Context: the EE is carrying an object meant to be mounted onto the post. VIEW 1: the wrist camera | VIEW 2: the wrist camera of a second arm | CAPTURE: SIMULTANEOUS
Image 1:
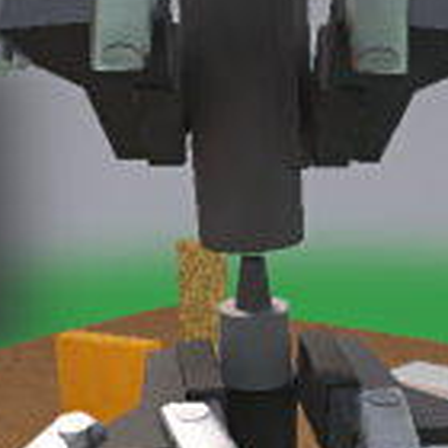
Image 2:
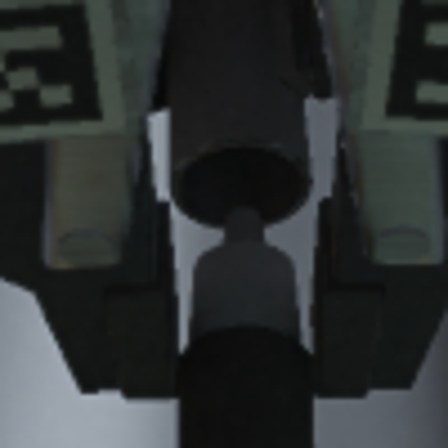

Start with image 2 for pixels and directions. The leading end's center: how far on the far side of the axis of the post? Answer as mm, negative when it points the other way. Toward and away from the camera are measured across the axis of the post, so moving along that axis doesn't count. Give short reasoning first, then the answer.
Image 2: leading end at (241, 188), post at (243, 217)
Image 1: leading end at (252, 242), post at (252, 257)
Let g be the gap along the axis, d the offset away from image 2's camera, and s the offset to the right in image 2
s ≈ -0.3 mm
In image 2 it looks 3.4 mm out along the axis: 0.76 g - 0.65 d = 3.4
In image 1 it looks 2.3 mm out along the axis: 0.96 g + 0.26 d + 0.04 s = 2.3
Solving: g = 2.9 mm, d = -1.8 mm
Final answer: -1.8
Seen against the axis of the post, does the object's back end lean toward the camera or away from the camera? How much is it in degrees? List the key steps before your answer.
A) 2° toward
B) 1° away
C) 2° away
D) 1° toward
Leading end at (241, 188)
30 mm back along its center line: (230, 29)
If it were straight, that would be at (240, 22)
The difference has a component of 7.0 px away from the camera
At about 5.61 px/mm, that's 7.0 / 5.61 = 1.2 mm
Its back end leans asin(1.2 / 30) = 2° that way, so its leading end points toward the camera
Final answer: C
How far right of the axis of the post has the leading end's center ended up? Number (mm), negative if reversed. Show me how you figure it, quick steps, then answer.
Leading end at (241, 188), post at (243, 217)
Gap along the axis ≈ 2.9 mm
Pushed straight on, it lands at (241, 206)
Its miss has a component of 2.5 px left
Scale that way ≈ 9.24 px/mm
Offset = 2.5 / 9.24 = 0.3 mm
Final answer: -0.3
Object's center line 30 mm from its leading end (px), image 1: (238, 45)
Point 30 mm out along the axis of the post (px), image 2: (242, 47)
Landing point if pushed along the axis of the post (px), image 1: (252, 260)
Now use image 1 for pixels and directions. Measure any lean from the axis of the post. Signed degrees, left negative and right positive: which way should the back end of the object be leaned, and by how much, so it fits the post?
+2°
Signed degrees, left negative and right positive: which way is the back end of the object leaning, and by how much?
-2°
